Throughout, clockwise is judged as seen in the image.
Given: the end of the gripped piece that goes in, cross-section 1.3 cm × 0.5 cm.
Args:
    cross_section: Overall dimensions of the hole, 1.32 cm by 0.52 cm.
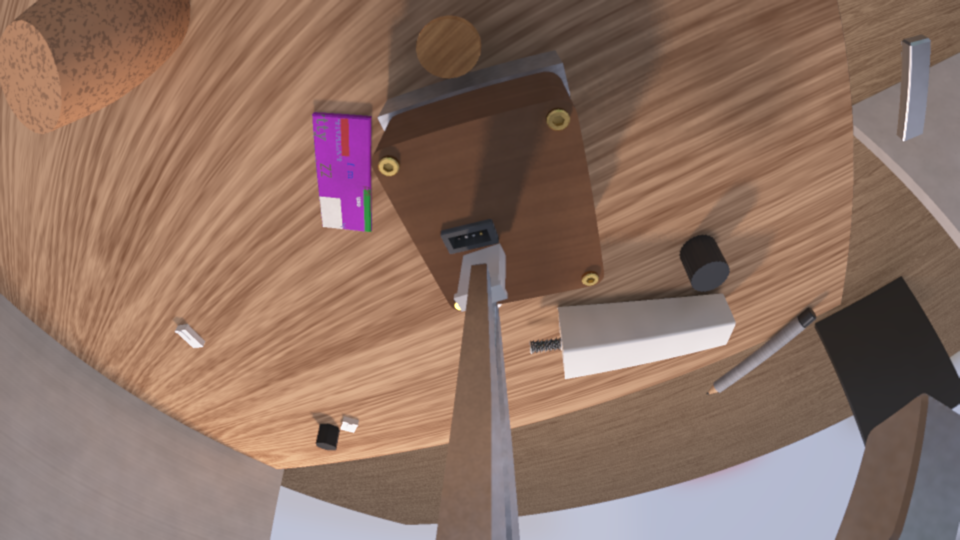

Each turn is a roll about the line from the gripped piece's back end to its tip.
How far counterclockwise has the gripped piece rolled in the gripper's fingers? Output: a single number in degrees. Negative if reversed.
13
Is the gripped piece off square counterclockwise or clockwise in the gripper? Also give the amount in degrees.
Counterclockwise, 13°
